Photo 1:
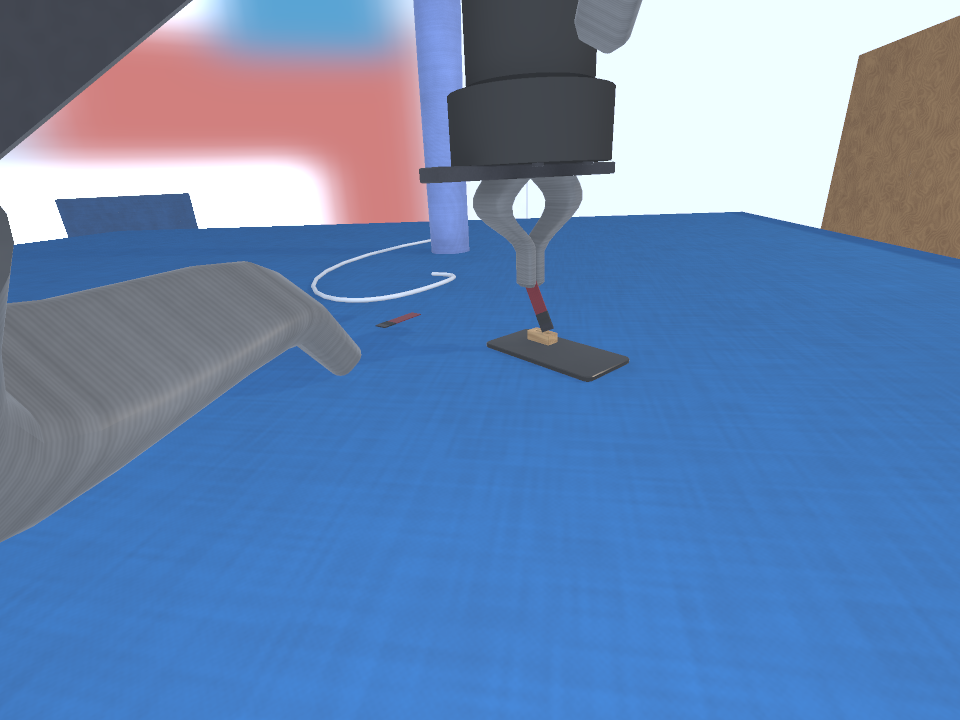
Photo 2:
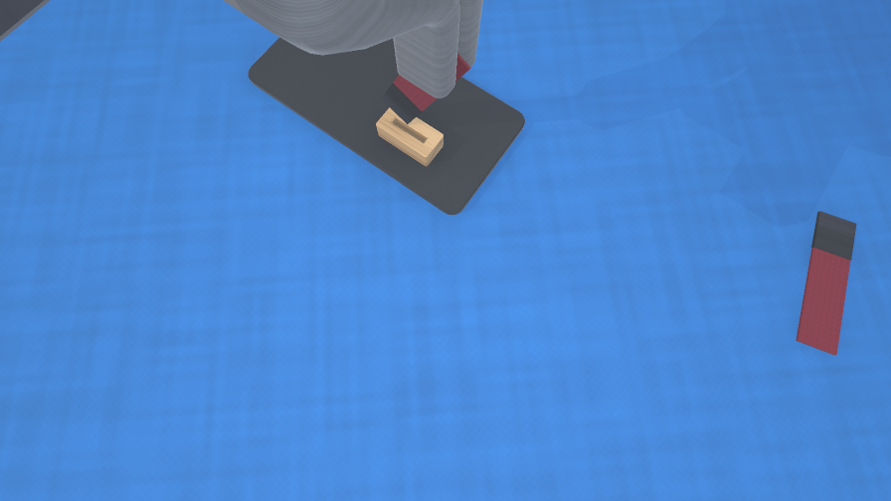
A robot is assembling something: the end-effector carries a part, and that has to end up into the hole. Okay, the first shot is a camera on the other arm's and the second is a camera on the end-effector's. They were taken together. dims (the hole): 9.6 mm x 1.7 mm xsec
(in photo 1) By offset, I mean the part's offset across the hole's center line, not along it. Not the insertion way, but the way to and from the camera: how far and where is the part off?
4.3 mm too close to the camera
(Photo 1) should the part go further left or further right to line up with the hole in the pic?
further left
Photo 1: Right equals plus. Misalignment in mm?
3.0 mm
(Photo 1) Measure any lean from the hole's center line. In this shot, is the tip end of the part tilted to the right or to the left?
It's tilted to the right.
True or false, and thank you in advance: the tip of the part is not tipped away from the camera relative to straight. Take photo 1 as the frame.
True
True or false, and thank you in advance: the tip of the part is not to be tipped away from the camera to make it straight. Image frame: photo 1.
False
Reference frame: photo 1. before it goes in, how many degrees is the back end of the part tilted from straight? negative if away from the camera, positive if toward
-17°
